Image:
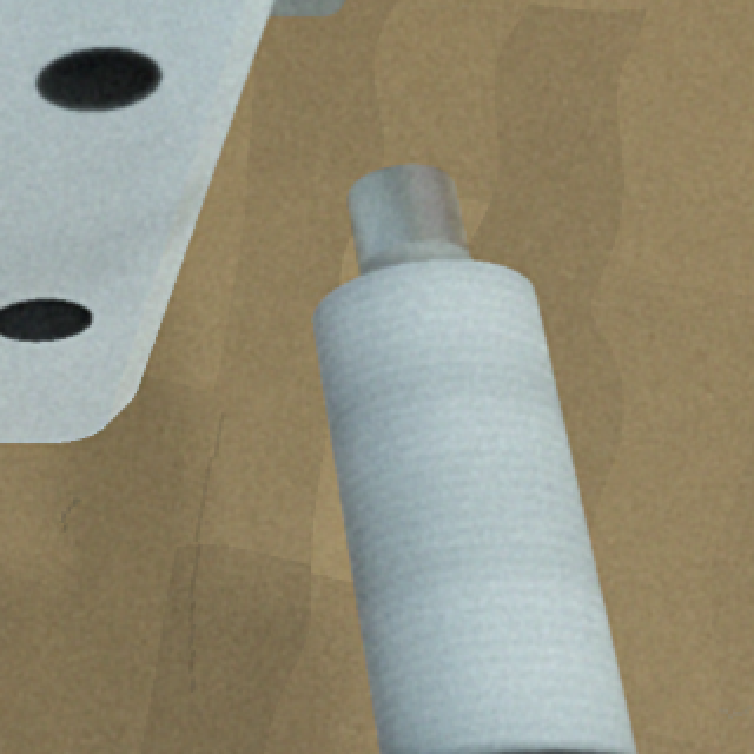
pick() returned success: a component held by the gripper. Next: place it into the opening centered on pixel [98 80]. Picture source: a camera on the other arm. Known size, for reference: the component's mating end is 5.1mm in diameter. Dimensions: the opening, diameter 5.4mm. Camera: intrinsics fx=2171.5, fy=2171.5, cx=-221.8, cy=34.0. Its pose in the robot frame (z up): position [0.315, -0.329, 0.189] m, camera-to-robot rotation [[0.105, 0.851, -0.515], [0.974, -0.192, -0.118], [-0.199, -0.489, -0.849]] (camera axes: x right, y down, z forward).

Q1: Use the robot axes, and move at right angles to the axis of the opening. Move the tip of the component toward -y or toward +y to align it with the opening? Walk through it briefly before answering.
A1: Move to the right ≈ -13.3 mm, along [0.10, 0.99, 0.05]
Move away from the viewer ≈ -8.8 mm, along [0.05, 0.04, -1.00]
y: -13.3 × 0.99 + -8.8 × 0.04 = -13.5 mm
Final answer: -y

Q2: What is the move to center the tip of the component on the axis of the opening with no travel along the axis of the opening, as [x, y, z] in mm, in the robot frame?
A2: [-1.7, -13.6, 8.2]

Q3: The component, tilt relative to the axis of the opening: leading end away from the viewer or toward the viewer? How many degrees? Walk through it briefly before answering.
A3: Leading end at [400, 189]
20 mm back along its center line: [475, 592]
If it were straight, that would be at [470, 594]
The difference has a component of 2.2 px toward the viewer
At about 7.19 px/mm, that's 2.2 / 7.19 = 0.3 mm
Its rear end leans asin(0.3 / 20) = 1° that way, so its leading end points away from the viewer
Final answer: 1° away

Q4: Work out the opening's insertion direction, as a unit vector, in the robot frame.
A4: [-0.99, 0.10, -0.04]

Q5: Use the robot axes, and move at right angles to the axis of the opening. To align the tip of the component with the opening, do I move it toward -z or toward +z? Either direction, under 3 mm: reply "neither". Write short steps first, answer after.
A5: Move to the right ≈ -13.3 mm, along [0.10, 0.99, 0.05]
Move away from the viewer ≈ -8.8 mm, along [0.05, 0.04, -1.00]
z: -13.3 × 0.05 + -8.8 × -1.0 = 8.1 mm
Final answer: +z

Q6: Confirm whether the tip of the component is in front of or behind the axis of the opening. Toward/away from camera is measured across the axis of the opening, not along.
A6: Behind

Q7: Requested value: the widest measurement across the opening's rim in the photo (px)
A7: 116

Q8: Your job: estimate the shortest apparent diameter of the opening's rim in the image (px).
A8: 59

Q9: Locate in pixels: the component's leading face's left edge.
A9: [346, 195]

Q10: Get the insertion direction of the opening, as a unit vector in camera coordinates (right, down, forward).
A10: [0.00, -0.84, 0.54]

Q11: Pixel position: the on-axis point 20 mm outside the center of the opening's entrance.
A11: [136, 485]

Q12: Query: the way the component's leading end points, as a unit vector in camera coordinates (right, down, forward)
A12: [-0.01, -0.83, 0.55]

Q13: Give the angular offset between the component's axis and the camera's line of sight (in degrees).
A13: 62

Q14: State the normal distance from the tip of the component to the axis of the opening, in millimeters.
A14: 15.9
